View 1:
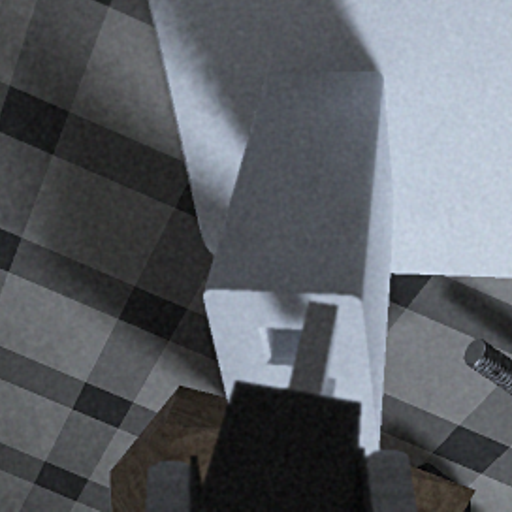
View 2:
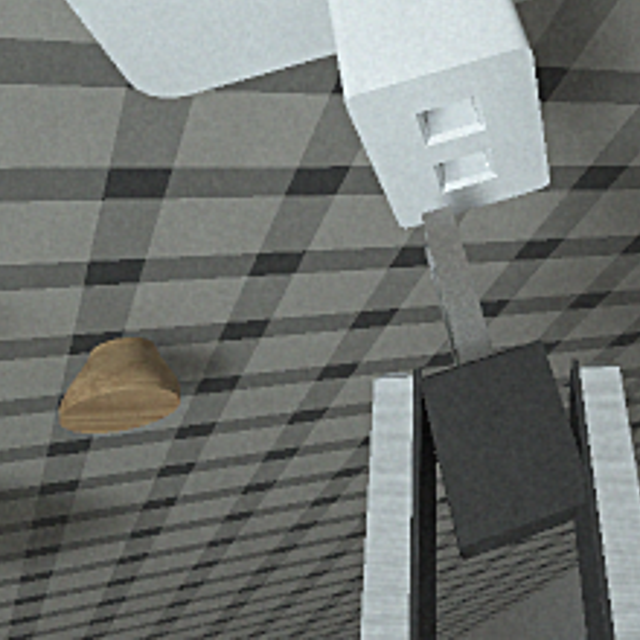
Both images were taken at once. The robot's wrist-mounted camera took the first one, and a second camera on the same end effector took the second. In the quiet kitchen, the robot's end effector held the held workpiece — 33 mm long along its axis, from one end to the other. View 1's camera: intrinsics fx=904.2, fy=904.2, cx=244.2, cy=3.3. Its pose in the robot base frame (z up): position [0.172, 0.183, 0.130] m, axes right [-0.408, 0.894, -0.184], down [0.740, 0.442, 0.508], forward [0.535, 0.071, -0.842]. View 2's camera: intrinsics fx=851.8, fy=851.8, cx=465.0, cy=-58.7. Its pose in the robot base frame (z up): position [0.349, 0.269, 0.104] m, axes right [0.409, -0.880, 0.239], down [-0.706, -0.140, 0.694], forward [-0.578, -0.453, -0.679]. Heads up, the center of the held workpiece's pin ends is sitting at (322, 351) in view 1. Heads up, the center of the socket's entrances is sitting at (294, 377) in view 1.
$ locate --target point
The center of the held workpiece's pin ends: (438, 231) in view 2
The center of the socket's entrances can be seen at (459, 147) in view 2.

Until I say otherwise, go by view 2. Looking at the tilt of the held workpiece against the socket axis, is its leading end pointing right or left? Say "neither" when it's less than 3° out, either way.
neither

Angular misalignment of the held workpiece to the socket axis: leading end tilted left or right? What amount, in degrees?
2° left

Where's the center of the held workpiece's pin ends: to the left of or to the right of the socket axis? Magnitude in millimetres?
5 mm left
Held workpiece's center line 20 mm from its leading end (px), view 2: (485, 403)
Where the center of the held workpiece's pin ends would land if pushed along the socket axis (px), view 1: (326, 323)
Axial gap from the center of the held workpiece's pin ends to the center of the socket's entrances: 4 mm
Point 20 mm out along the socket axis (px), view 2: (504, 312)

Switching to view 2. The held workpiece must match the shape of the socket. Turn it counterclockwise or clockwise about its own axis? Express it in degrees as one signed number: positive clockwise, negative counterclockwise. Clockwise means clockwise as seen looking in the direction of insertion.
-6

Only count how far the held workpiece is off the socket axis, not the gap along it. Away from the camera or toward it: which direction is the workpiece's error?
Away from the camera.

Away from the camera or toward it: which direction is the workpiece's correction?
Toward the camera.

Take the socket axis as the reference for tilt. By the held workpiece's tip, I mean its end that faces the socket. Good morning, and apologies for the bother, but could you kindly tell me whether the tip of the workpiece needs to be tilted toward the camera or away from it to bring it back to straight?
Away
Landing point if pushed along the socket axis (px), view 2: (430, 201)
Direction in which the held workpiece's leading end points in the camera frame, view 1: [0.23, -0.40, 0.89]

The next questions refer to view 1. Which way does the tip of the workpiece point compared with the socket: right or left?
Right

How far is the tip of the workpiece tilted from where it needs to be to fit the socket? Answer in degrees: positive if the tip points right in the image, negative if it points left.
+3°

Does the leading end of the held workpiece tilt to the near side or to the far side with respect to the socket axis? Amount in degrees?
6° to the far side
